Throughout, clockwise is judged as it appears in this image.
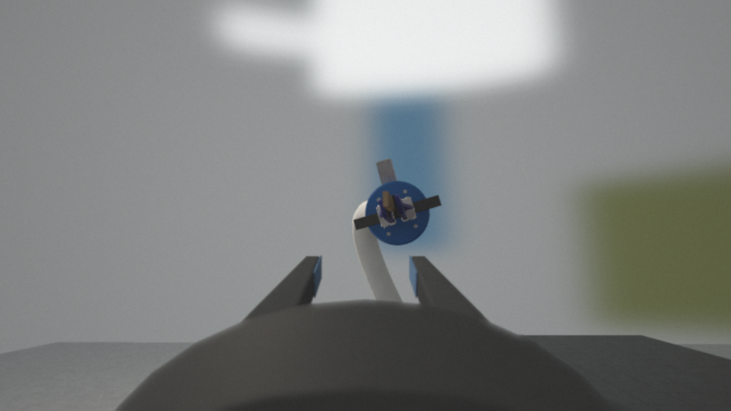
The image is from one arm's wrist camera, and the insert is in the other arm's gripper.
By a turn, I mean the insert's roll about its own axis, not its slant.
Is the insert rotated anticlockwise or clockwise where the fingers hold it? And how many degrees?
14° clockwise
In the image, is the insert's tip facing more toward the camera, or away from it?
toward
